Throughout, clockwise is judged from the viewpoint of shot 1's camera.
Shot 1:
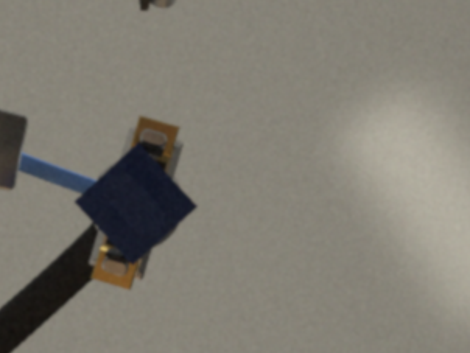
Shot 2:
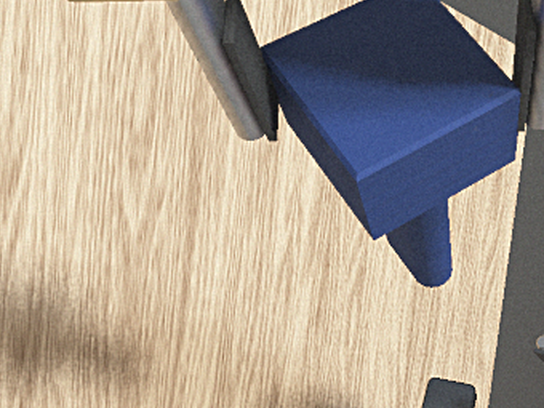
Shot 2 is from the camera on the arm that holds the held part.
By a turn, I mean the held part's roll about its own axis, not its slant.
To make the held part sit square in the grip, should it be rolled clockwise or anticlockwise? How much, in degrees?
anticlockwise, 31°
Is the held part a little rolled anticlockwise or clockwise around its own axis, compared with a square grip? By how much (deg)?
clockwise, 31°
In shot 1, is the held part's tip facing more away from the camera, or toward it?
toward
